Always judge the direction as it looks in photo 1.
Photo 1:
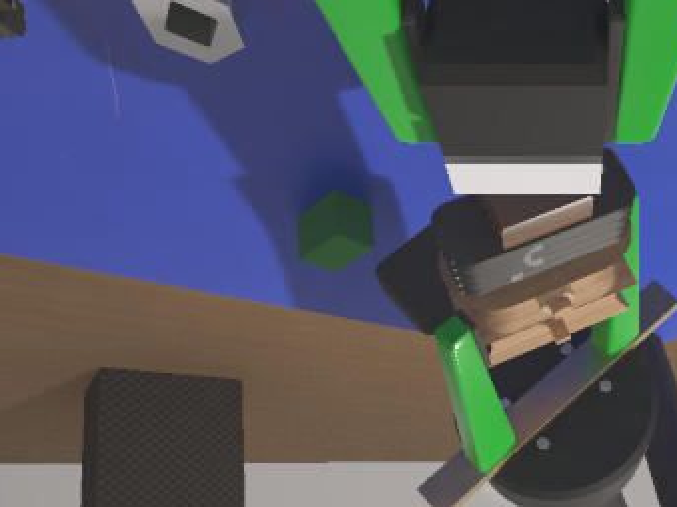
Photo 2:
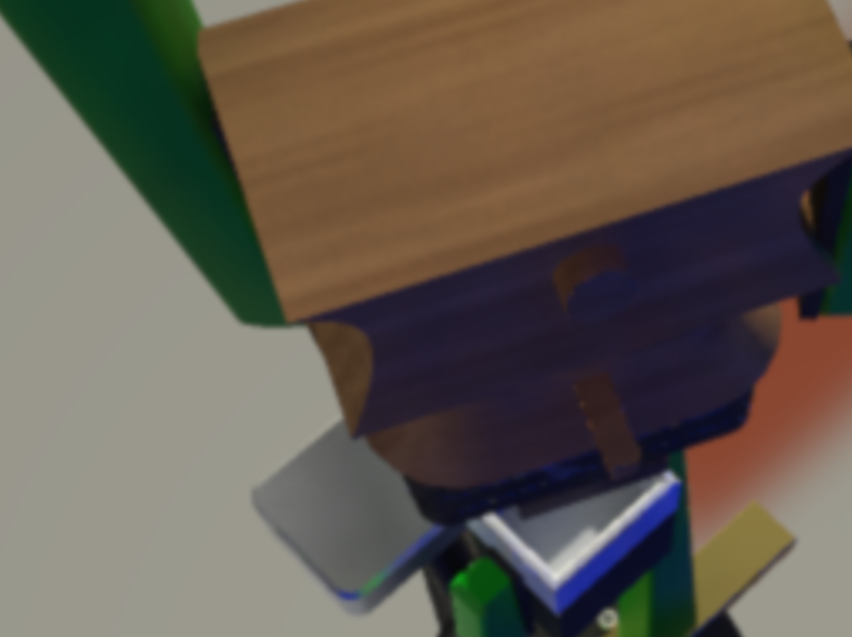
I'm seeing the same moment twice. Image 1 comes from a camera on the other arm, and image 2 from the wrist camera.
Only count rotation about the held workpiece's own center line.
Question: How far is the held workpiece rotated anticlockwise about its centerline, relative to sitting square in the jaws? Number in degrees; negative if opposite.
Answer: -19
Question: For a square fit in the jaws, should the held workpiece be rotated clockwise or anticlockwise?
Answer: Anticlockwise
